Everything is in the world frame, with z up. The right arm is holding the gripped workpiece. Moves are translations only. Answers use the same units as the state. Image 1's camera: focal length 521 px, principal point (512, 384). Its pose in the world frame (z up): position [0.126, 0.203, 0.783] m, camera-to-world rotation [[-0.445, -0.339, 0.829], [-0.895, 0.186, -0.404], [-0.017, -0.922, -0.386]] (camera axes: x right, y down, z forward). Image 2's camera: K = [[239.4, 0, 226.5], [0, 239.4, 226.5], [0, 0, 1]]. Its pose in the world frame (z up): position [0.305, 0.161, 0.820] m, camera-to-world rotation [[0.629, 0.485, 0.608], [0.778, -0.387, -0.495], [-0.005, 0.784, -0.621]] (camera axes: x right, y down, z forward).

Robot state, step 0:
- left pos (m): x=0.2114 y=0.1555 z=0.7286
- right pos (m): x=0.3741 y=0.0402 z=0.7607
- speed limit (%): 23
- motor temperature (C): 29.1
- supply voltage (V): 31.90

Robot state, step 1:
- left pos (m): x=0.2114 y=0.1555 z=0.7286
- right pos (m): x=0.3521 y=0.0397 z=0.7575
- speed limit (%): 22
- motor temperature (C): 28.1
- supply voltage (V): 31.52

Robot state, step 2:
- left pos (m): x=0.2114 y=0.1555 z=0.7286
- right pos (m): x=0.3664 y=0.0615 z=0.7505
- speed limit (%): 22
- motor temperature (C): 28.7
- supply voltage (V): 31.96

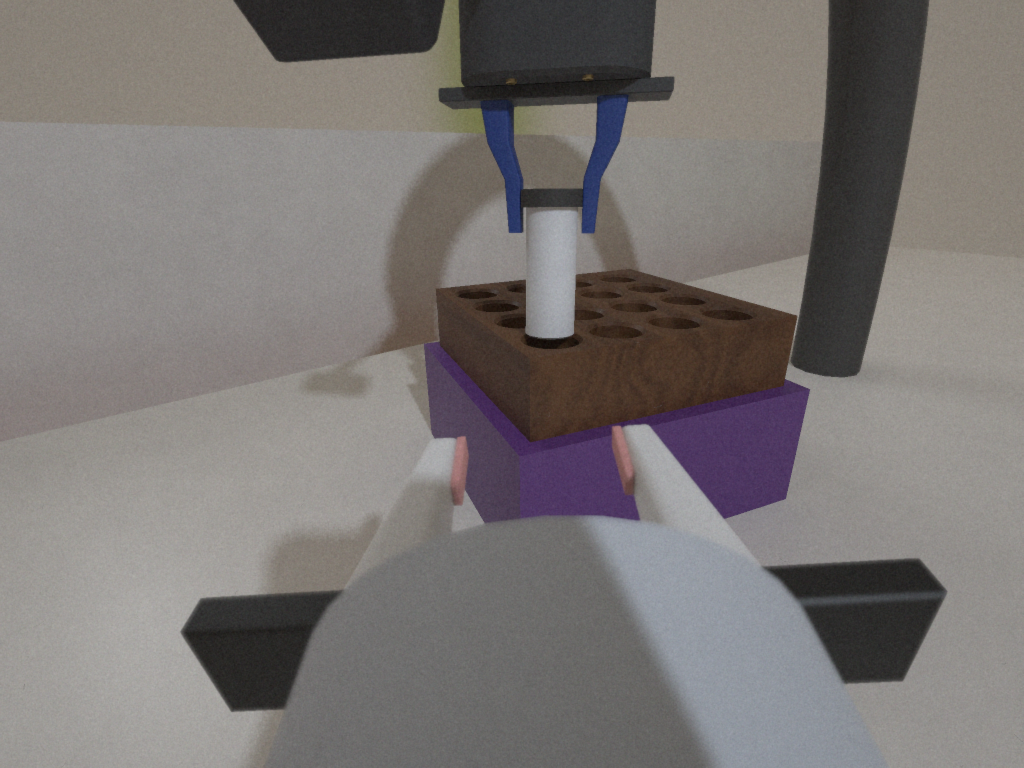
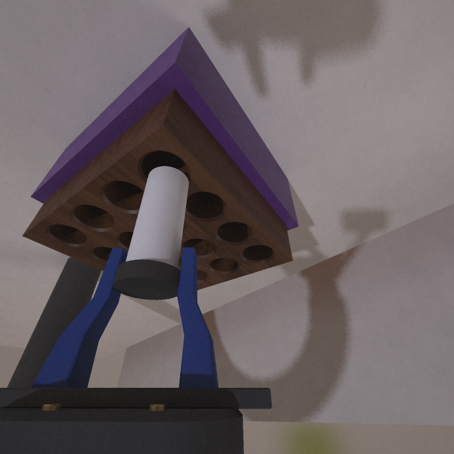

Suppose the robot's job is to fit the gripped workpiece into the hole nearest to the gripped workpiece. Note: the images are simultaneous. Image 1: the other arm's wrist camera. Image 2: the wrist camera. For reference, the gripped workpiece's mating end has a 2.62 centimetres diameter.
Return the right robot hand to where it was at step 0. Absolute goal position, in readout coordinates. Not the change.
x=0.3741 y=0.0402 z=0.7607
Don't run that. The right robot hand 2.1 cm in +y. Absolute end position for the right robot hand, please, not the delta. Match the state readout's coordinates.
x=0.3664 y=0.0825 z=0.7505
